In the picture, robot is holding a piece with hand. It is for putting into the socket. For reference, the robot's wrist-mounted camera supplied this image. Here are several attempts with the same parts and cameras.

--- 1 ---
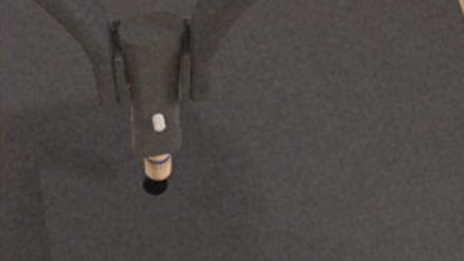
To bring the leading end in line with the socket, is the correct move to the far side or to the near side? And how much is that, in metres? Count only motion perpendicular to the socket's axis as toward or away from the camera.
0.0006 m to the far side
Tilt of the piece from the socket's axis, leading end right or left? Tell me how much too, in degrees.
0.1° right
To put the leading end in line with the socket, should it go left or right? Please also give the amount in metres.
0.0012 m left
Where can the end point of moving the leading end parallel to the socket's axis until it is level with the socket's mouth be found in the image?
[158, 185]
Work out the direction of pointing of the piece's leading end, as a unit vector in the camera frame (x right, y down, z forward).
[-0.04, 0.39, 0.92]

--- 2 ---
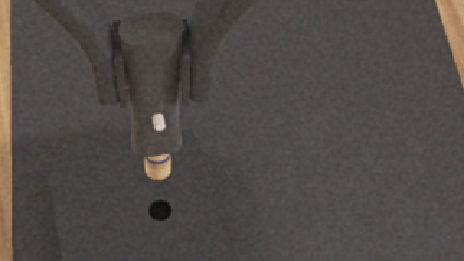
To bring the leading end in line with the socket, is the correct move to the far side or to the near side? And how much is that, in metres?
0.0000 m
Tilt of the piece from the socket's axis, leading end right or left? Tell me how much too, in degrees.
0.0°
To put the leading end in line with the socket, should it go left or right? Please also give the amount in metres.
0.0000 m
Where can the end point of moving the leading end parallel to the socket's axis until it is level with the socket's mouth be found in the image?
[160, 210]
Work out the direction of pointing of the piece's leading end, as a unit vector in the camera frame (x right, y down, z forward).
[-0.04, 0.39, 0.92]

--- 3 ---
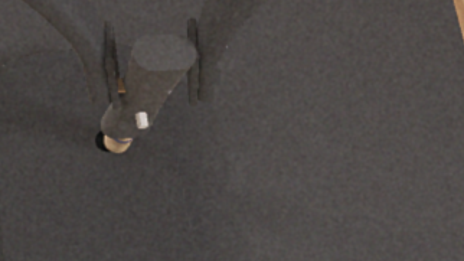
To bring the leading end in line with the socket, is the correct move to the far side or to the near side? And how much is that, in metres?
0.0018 m to the far side
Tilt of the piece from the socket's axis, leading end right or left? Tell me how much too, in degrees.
12.5° left
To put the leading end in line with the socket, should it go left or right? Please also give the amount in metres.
0.0028 m left
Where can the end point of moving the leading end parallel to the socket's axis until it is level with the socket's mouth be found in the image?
[117, 143]
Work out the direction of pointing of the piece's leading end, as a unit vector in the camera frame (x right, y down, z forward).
[-0.29, 0.16, 0.94]
